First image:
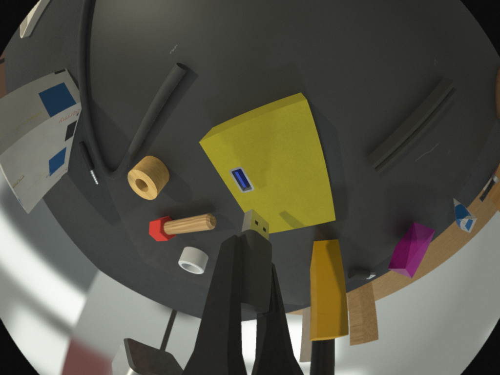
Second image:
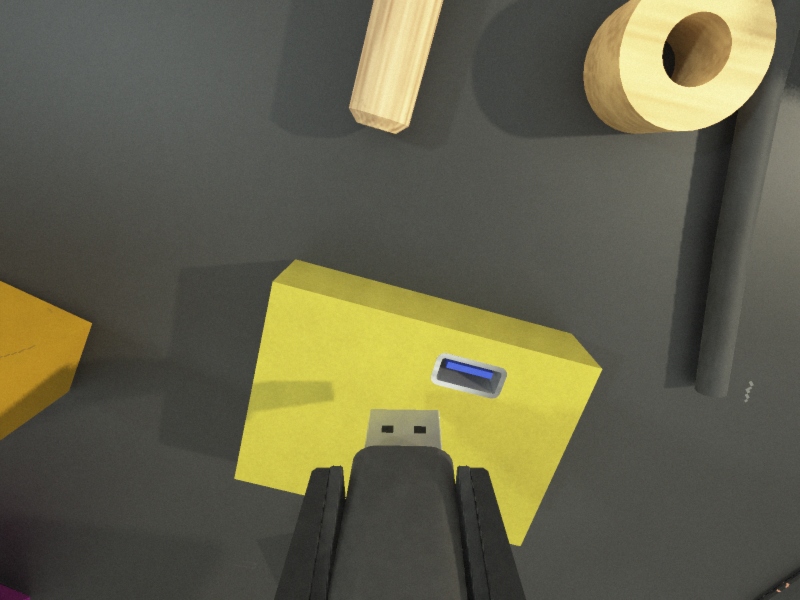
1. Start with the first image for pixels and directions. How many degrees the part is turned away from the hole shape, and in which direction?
15° counterclockwise
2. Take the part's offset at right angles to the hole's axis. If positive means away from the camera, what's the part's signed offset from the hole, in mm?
+7.5 mm
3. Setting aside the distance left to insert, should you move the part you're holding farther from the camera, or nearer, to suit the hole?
Nearer
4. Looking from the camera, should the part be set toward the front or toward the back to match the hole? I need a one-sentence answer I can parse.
It should be set toward the front.
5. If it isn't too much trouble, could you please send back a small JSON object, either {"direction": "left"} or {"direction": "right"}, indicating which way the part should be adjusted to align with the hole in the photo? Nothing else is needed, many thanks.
{"direction": "left"}
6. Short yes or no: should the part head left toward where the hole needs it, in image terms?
Yes
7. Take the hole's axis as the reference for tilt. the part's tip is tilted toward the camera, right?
no
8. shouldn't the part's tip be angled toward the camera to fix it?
yes
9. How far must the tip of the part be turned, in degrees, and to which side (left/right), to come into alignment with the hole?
3 degrees, right
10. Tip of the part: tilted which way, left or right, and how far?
3° to the left
